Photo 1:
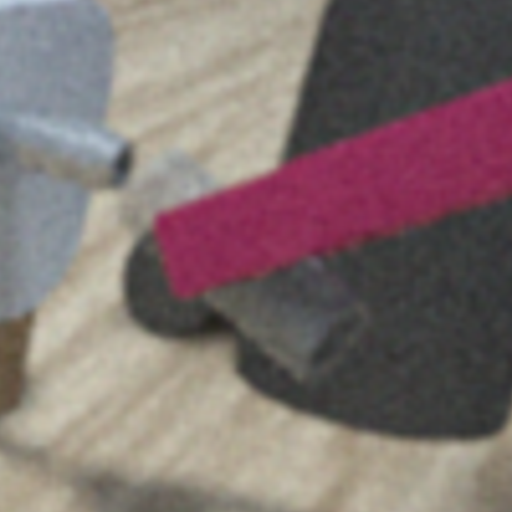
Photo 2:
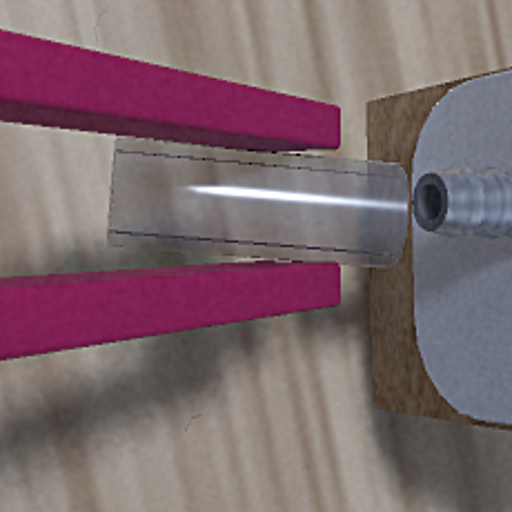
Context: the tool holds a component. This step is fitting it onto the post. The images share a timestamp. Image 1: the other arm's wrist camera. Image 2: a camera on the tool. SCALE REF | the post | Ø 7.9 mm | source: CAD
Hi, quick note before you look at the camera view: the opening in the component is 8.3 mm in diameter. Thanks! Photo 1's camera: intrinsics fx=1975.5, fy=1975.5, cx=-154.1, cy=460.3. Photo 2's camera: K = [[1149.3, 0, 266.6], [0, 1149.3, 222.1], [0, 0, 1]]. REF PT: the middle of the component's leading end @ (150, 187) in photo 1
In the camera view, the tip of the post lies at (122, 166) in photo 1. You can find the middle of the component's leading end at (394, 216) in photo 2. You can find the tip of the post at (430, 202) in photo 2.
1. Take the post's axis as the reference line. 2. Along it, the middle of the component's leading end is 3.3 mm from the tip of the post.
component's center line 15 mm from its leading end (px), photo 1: (241, 263)
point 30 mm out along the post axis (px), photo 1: (357, 235)
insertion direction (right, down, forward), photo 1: [-0.79, -0.33, 0.52]
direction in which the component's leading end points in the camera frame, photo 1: [-0.63, -0.64, 0.43]
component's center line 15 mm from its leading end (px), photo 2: (254, 203)
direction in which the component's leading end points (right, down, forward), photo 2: [0.98, 0.08, 0.16]
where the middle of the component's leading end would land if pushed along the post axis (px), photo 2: (420, 216)
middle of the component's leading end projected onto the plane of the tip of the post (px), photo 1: (125, 180)

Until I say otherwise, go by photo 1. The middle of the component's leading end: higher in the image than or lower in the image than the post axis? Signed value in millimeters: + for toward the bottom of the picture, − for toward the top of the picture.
1.4

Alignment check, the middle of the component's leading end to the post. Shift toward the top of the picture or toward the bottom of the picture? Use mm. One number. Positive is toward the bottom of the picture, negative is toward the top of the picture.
-1.4

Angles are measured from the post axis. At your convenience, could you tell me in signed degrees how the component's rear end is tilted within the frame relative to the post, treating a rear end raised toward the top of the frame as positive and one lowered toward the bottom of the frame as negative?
-20.7°

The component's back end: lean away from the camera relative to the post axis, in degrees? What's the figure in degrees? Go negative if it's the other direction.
-0.6

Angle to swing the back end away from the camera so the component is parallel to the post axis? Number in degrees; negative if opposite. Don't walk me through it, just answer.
0.6

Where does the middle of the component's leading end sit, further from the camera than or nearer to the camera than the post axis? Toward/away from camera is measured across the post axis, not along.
further

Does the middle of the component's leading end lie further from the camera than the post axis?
yes
